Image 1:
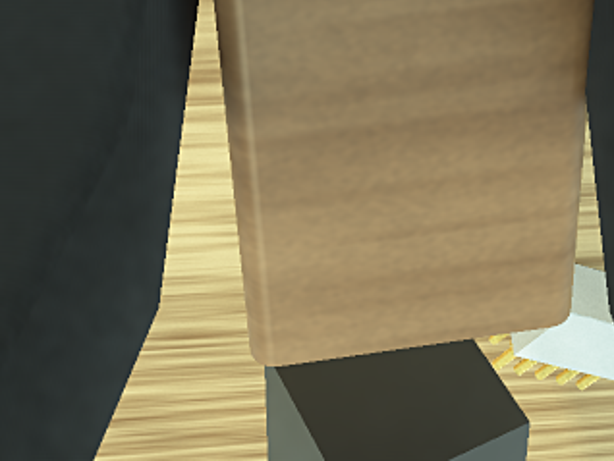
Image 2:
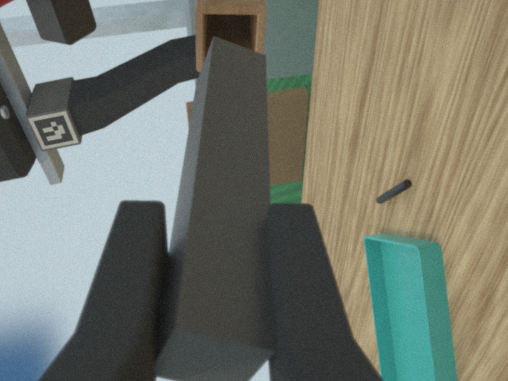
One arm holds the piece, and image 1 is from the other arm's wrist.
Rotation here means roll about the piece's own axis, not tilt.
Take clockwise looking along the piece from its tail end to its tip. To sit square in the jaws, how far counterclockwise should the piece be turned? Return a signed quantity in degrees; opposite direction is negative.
+19
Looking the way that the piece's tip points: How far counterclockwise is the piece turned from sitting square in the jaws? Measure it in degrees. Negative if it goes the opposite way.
-19
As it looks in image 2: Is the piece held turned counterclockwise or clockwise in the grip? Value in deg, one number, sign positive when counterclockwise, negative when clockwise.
-19
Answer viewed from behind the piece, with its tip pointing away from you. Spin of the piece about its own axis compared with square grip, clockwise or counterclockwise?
clockwise
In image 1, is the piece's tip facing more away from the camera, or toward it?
toward
